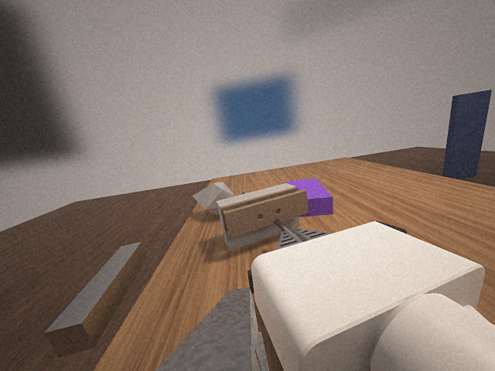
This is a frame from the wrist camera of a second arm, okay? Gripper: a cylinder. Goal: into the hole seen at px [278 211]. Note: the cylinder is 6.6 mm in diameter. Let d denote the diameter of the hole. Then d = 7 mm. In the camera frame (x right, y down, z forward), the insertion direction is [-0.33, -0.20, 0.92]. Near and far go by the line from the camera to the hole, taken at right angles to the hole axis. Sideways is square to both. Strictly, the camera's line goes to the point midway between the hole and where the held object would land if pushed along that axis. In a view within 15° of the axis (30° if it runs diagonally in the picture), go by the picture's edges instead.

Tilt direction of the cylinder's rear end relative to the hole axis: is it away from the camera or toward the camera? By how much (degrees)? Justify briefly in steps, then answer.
If it were straight, the cylinder would be seen about 36° from end-on
It's seen about 35° from end-on
Its rear end leans 36 - 35 = 1° toward the camera, so its tip points away from the camera
Final answer: 1° toward
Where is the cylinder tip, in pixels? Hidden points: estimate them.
(276, 221)
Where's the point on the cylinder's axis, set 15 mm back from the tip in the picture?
(282, 227)
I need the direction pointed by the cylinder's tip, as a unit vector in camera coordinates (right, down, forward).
[-0.29, -0.21, 0.93]
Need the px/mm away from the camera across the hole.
0.7
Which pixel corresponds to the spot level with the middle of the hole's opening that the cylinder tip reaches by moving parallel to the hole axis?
(273, 219)
